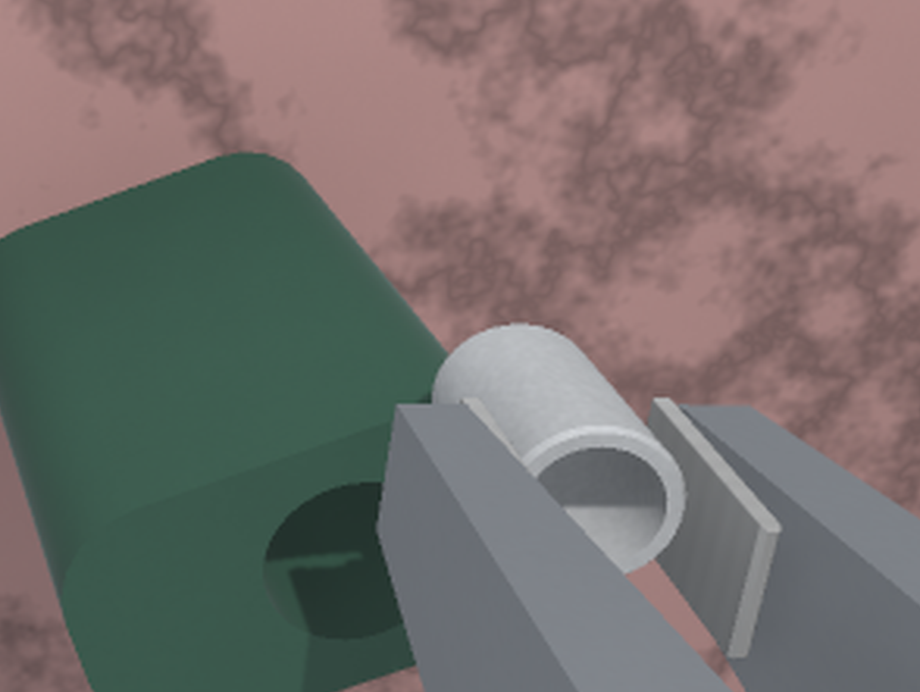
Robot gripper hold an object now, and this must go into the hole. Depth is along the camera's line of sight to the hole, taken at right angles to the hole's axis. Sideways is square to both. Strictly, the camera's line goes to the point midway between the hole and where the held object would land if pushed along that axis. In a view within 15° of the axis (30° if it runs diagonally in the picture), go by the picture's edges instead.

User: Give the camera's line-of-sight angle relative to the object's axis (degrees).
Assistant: 38°
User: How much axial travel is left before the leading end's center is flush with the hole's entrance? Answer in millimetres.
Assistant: 4.3 mm
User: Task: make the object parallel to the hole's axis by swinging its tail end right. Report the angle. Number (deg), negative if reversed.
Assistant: +3
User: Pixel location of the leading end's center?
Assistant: [513, 396]
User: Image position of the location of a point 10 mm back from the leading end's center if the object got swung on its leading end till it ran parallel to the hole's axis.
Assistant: [574, 468]
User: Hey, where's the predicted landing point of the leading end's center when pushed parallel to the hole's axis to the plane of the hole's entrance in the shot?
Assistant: [489, 368]
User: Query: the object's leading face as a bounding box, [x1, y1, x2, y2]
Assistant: [432, 324, 595, 465]
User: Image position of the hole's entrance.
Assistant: [356, 562]
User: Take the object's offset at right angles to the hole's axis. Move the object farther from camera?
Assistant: Yes
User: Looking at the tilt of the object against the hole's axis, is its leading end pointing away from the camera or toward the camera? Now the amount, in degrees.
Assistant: away, 6°
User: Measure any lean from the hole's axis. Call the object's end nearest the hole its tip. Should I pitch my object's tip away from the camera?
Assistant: No.
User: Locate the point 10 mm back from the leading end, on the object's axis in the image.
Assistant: [562, 463]
